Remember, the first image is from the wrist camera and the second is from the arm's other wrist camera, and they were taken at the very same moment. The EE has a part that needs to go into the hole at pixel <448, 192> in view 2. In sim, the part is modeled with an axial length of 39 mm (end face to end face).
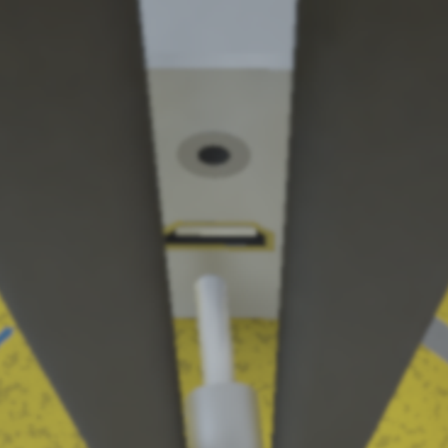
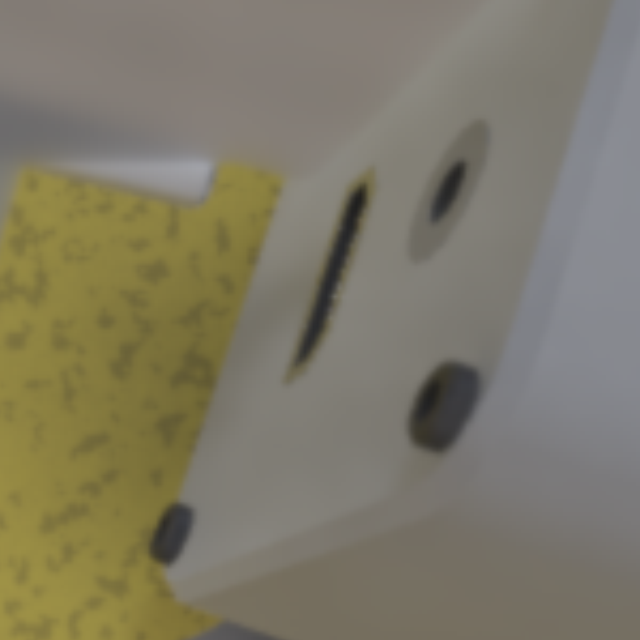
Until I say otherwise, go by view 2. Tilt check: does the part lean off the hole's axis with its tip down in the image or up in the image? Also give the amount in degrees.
Up, 6°

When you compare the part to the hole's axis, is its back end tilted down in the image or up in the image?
Down

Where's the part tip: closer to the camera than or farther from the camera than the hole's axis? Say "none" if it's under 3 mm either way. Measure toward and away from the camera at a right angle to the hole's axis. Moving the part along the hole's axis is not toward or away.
Farther

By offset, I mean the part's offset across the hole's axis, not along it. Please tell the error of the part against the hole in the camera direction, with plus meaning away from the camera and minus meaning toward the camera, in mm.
+11 mm
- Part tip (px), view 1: (209, 280)
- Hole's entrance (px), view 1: (213, 155)
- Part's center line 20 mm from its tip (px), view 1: (223, 414)
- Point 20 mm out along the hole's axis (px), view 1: (208, 282)
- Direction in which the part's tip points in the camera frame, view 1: [-0.09, -0.91, 0.40]
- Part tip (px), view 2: (208, 183)
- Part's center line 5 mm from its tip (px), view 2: (137, 166)
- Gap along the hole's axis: 12 mm
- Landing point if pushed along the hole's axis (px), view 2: (372, 241)
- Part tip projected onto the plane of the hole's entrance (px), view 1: (212, 209)
